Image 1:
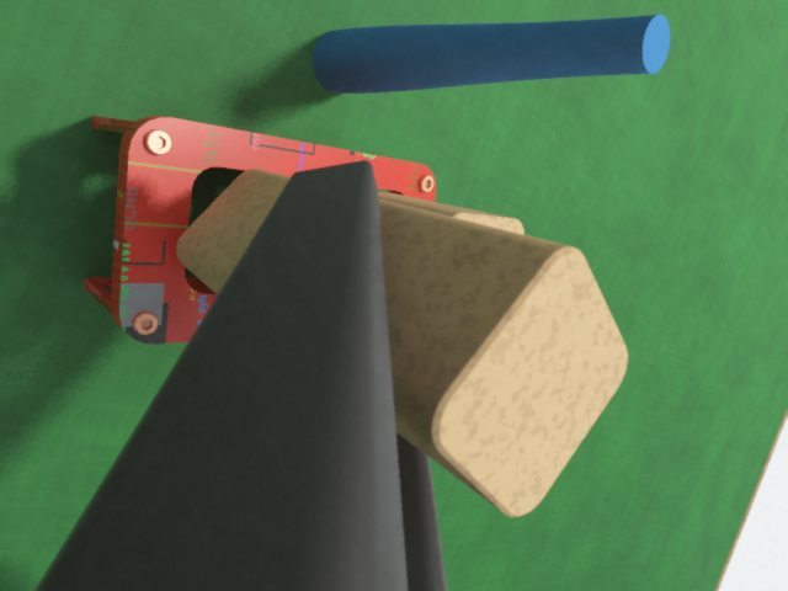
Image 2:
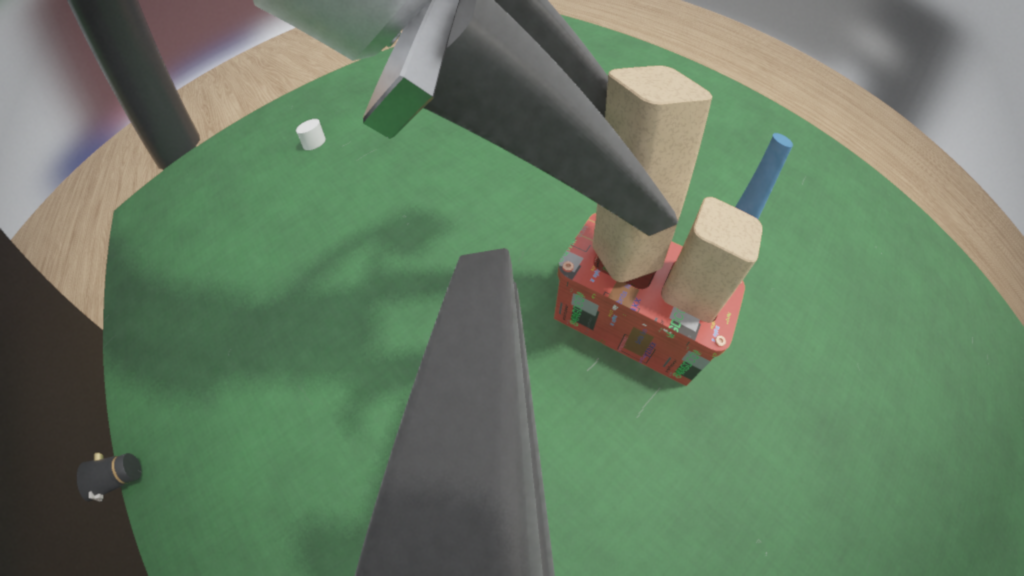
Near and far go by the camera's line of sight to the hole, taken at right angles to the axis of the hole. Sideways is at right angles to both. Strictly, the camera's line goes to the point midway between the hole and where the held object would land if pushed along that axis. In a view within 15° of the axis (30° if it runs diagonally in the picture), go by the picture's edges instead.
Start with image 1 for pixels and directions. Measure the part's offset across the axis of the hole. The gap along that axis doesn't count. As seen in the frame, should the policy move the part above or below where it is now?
Above
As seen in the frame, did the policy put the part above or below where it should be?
Below
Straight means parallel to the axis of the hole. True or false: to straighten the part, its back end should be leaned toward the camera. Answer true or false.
false
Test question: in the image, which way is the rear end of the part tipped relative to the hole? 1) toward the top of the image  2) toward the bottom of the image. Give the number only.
2
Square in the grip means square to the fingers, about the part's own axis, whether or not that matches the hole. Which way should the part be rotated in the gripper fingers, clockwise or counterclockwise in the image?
Clockwise
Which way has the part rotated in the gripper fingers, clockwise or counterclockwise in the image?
Counterclockwise
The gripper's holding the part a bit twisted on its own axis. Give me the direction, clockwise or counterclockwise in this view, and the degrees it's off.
Counterclockwise, 18.8°
